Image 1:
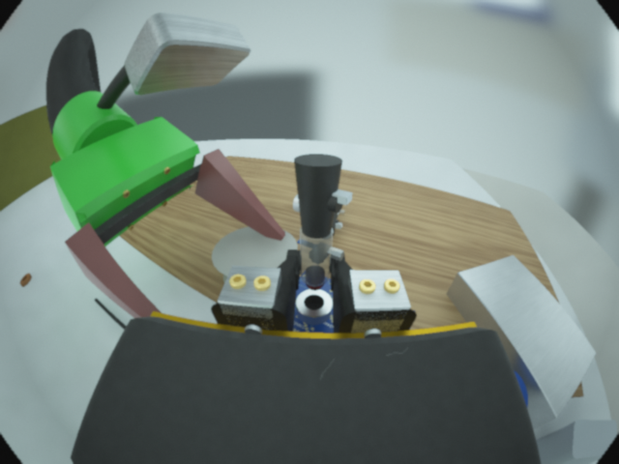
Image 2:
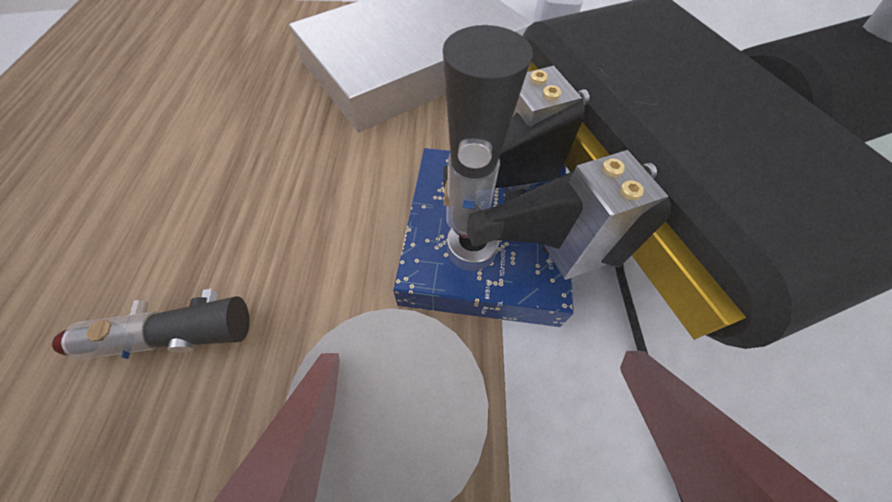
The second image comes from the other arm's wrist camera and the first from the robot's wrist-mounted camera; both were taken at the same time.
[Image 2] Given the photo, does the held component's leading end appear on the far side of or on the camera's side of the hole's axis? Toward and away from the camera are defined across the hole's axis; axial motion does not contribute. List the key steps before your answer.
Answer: Image 2: bottom at (465, 228), hole at (473, 239)
Image 1: bottom at (314, 285), hole at (314, 302)
Let g be the gap along the axis, d the offset away from image 2's camera, and s the offset to the right in image 2
s ≈ -3.2 mm
In image 2 it looks 3.2 mm out along the axis: 0.53 g + 0.85 d + 0.02 s = 3.2
In image 1 it looks 8.6 mm out along the axis: 0.63 g - 0.39 d - 0.67 s = 8.6
Solving: g = 9.1 mm, d = -1.8 mm
Answer: camera's side
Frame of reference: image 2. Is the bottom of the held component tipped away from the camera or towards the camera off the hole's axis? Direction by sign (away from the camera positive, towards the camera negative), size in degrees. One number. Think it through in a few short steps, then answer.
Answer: Bottom at (465, 228)
50 mm back along its center line: (480, 108)
If it were straight, that would be at (480, 108)
The difference has a component of 0.0 px towards the camera
At about 2.94 px/mm, that's 0.0 / 2.94 = 0.0 mm
Its upper end leans asin(0.0 / 50) = 0° that way
Answer: 0
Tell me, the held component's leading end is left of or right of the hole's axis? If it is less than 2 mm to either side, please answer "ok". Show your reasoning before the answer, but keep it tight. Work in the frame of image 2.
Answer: Bottom at (465, 228), hole at (473, 239)
Gap along the axis ≈ 9.1 mm
Pushed straight in, it lands at (464, 242)
Its miss has a component of 8.6 px left
Scale that way ≈ 2.67 px/mm
Offset = 8.6 / 2.67 = 3.2 mm
Answer: left
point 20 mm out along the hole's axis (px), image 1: (315, 274)
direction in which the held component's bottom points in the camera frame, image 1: [-0.01, 0.83, 0.55]
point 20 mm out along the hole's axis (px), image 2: (478, 206)
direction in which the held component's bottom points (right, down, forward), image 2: [0.00, 0.49, 0.87]
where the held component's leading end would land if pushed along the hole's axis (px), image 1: (314, 296)
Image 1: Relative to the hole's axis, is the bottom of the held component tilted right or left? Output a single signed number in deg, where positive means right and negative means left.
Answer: 0
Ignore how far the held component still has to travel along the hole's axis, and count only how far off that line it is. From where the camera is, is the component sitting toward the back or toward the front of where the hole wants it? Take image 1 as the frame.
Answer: back
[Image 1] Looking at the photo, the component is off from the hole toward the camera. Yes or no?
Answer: No
